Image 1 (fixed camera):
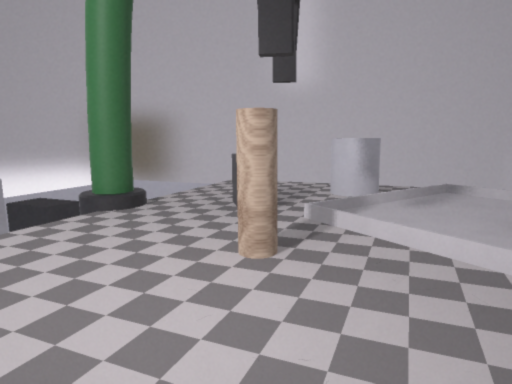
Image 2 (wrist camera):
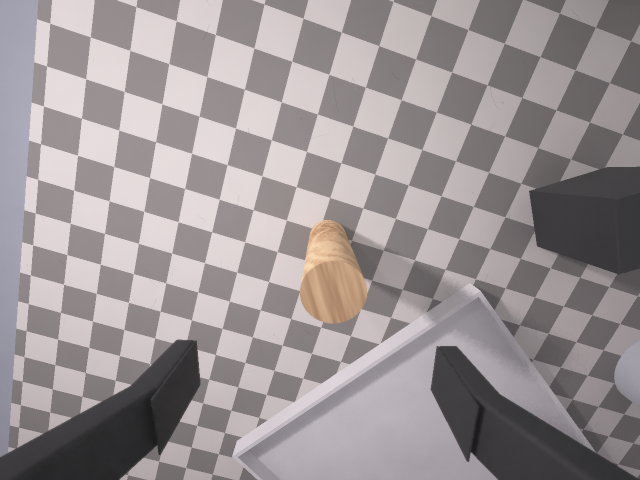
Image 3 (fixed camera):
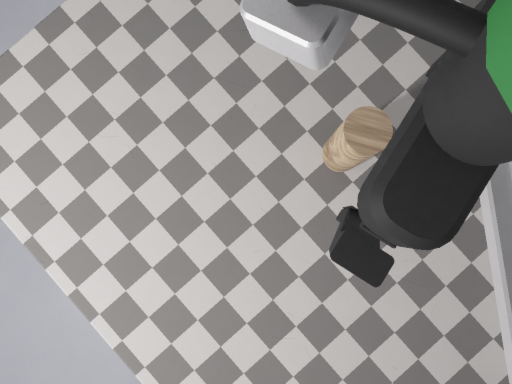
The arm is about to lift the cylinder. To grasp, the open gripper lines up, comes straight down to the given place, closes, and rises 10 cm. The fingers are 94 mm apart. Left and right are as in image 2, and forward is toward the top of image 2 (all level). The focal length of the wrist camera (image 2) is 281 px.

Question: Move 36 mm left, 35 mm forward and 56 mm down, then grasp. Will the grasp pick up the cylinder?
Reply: No

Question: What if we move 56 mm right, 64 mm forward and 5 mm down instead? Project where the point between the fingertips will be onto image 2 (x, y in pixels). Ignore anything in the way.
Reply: (471, 204)

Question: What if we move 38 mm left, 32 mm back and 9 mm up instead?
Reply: (221, 449)
